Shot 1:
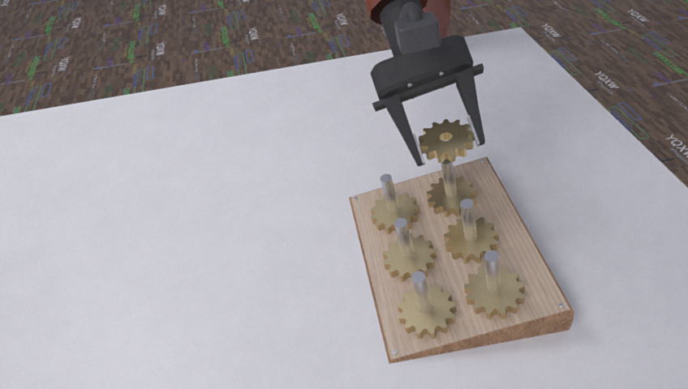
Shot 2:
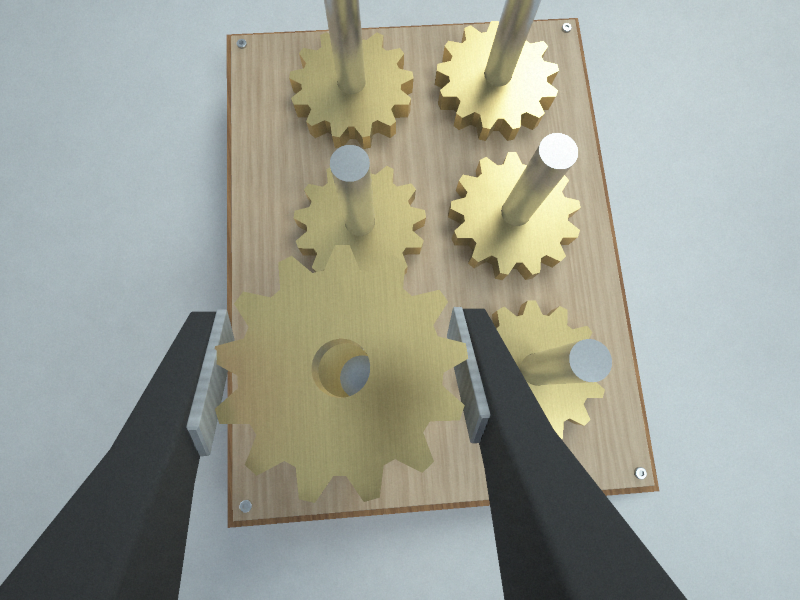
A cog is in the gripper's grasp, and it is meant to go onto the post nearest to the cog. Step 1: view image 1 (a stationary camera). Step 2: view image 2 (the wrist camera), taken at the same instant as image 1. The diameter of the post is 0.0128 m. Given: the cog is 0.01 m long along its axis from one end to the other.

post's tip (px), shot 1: (446,159)
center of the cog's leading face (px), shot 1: (446,144)
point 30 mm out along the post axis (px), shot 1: (443,139)
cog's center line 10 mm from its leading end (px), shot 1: (445,136)
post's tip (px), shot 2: (362,377)
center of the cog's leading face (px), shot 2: (345,370)
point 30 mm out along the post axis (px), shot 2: (354,373)
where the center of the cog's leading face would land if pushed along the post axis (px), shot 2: (352,373)
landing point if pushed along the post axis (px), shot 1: (449,159)
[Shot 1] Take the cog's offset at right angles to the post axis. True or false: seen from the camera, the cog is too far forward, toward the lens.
True
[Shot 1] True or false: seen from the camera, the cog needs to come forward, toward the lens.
False
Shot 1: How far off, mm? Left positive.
-3 mm
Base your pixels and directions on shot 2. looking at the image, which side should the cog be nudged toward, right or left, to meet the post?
right
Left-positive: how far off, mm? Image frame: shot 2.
3 mm
